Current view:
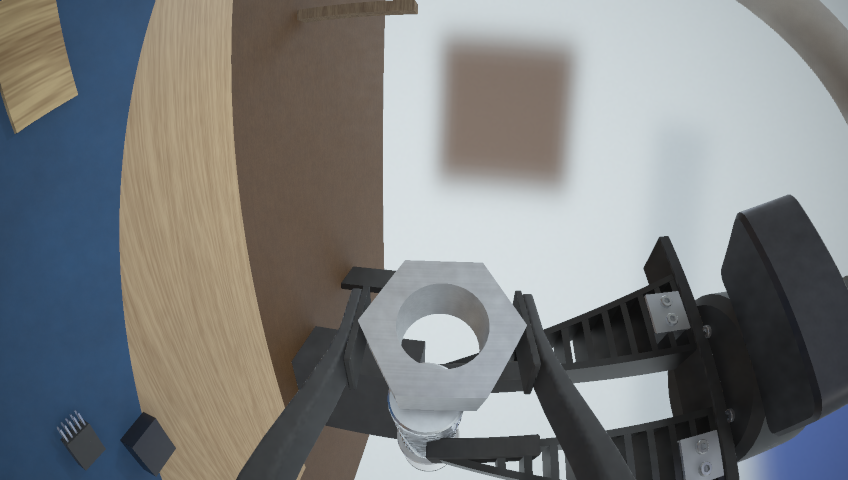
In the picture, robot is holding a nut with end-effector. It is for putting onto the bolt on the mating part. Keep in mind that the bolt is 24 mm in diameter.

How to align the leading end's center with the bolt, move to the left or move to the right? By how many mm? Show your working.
Leading end at (440, 349), bolt at (426, 397)
Gap along the axis ≈ 2.3 mm
Pushed straight on, it lands at (439, 352)
Its miss has a component of 13.2 px to the right
Scale that way ≈ 3.3 px/mm
Offset = 13.2 / 3.3 = 4.0 mm
Answer: Left, 4.0 mm
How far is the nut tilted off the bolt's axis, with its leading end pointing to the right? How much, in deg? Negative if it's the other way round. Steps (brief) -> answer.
Leading end at (440, 349)
20 mm back along its center line: (442, 324)
If it were straight, that would be at (441, 319)
The difference has a component of 1.3 px to the right
At about 3.86 px/mm, that's 1.3 / 3.86 = 0.3 mm
Its tail end leans asin(0.3 / 20) = 1° that way, so its leading end points to the left
Answer: -1
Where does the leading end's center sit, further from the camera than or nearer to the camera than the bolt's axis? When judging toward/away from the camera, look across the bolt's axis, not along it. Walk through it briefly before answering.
Leading end at (440, 349), bolt at (426, 397)
Gap along the axis ≈ 2.3 mm
Pushed straight on, it lands at (439, 352)
Its miss has a component of 45.1 px further from the camera
Scale that way ≈ 3.05 px/mm
Offset = 45.1 / 3.05 = 14.8 mm
Answer: Further
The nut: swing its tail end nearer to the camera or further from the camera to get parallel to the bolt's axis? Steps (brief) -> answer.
Leading end at (440, 349)
20 mm back along its center line: (442, 324)
If it were straight, that would be at (441, 319)
The difference has a component of 5.4 px nearer to the camera
At about 3.4 px/mm, that's 5.4 / 3.4 = 1.6 mm
Its tail end leans asin(1.6 / 20) = 5° that way, so its leading end points further from the camera
Answer: Further
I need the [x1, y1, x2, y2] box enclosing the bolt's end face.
[389, 363, 462, 432]
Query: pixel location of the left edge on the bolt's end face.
(389, 396)
